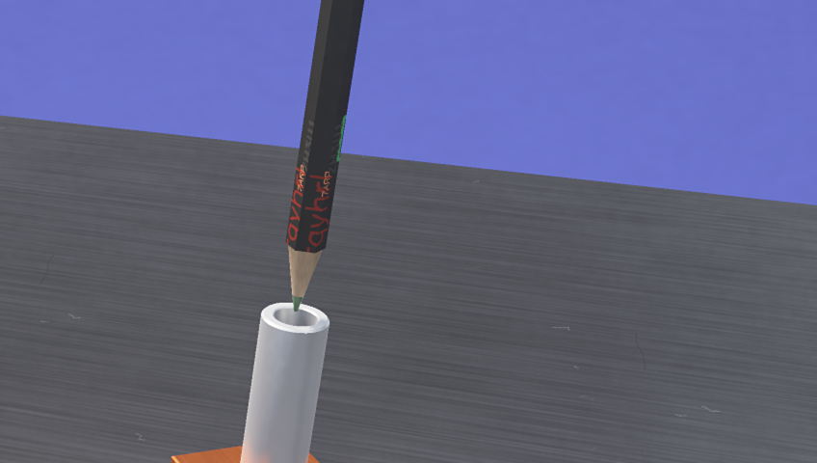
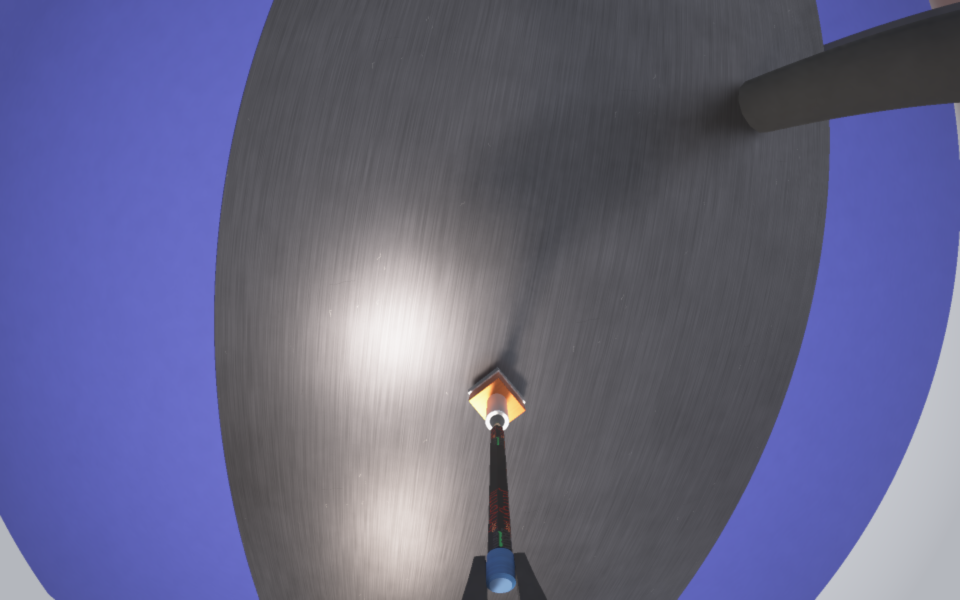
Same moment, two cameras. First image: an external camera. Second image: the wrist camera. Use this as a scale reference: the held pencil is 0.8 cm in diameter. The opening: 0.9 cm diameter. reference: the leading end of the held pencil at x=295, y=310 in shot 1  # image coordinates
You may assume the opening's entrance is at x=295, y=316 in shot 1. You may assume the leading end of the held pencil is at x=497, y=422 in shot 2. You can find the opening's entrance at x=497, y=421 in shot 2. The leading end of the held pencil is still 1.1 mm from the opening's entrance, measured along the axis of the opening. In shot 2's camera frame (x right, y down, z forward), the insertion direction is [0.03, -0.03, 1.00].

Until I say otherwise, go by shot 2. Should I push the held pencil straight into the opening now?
Yes. It's lined up and straight, so push it straight in.
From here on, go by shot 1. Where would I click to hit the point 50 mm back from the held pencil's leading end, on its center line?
x=332, y=69
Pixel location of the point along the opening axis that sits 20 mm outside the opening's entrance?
x=309, y=223
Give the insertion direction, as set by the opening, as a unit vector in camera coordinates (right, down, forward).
[-0.16, 0.93, 0.34]
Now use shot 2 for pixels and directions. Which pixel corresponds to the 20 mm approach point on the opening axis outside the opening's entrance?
x=497, y=434
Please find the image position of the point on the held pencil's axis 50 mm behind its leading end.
x=498, y=459
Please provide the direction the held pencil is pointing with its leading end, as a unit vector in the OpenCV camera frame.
[0.03, -0.03, 1.00]
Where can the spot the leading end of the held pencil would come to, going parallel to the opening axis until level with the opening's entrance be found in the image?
x=497, y=422
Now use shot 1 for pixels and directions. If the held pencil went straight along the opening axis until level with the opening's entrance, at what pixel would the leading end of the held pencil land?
x=294, y=315
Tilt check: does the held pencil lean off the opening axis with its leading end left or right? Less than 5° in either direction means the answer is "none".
none
